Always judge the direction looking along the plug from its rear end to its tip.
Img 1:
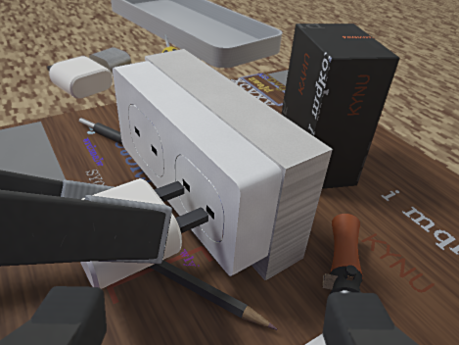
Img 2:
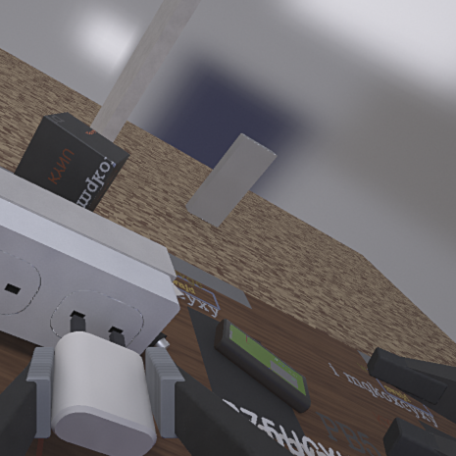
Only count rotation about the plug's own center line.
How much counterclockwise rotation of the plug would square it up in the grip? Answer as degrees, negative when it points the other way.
29
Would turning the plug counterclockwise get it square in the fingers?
yes
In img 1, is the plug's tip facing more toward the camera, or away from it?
away
